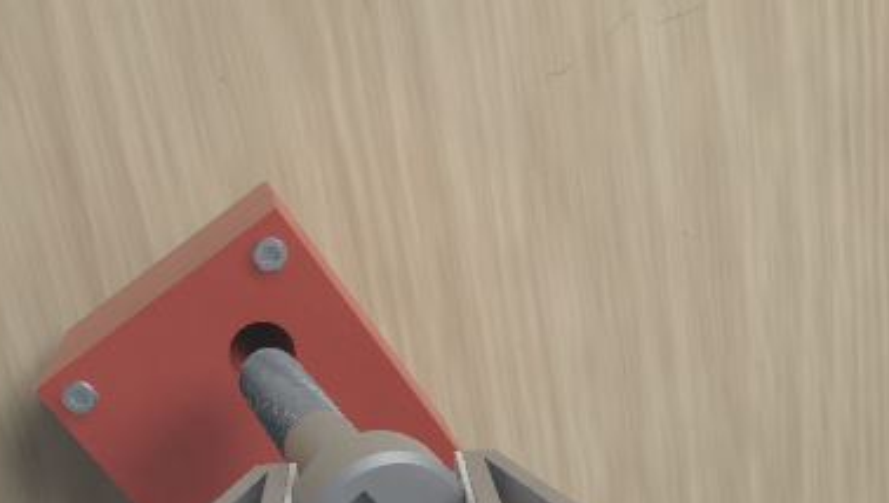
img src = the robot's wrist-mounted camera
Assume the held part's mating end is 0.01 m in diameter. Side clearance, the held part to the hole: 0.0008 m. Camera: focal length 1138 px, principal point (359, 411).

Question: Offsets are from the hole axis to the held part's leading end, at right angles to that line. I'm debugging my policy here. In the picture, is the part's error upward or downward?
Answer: Upward
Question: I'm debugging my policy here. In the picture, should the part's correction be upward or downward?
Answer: Downward
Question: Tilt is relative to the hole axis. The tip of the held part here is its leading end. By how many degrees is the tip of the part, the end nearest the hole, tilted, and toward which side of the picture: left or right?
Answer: 10.1° to the left
